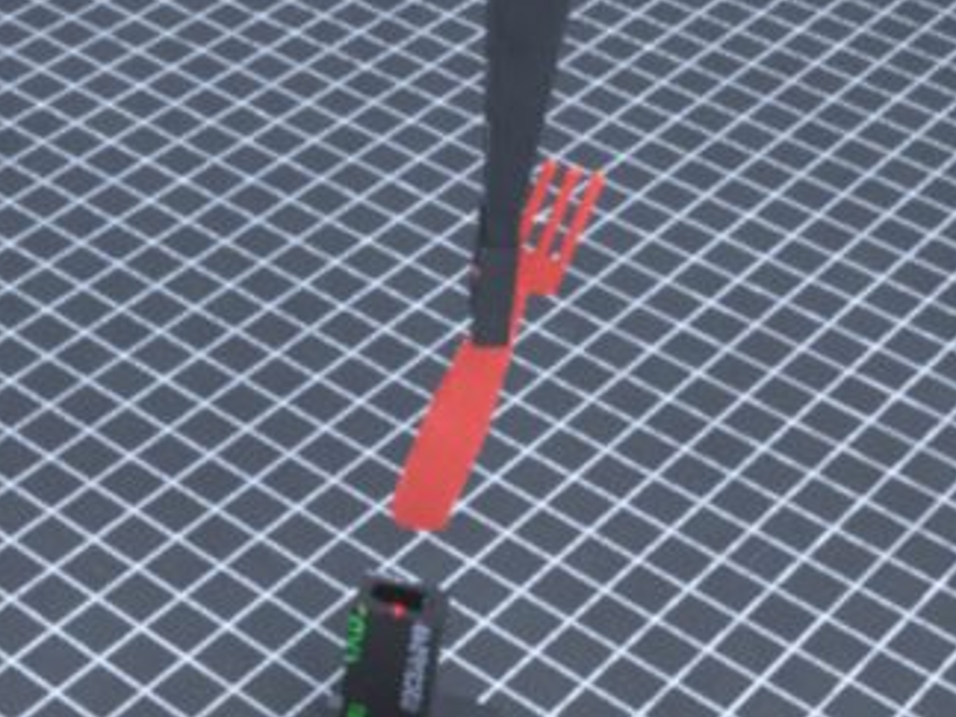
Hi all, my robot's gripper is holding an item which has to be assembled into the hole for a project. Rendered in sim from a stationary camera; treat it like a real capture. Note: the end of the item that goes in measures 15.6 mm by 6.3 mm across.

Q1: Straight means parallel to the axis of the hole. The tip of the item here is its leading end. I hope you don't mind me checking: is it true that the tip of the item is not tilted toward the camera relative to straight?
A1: Yes
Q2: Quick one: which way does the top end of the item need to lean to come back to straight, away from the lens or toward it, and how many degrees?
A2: Away from the lens, 9°
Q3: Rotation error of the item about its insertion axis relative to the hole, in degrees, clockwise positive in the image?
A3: -8
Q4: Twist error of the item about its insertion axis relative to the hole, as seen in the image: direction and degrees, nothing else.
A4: counterclockwise 8°
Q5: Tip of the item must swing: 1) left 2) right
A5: 2
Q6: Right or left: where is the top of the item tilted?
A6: right
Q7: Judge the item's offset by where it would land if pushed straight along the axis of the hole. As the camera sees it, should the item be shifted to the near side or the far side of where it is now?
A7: the near side
